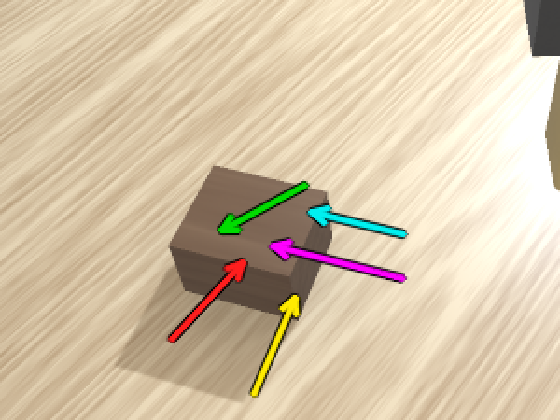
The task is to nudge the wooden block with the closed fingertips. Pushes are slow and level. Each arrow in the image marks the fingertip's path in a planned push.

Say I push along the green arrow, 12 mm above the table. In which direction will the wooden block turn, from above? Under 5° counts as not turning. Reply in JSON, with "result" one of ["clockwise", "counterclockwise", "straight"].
{"result": "counterclockwise"}
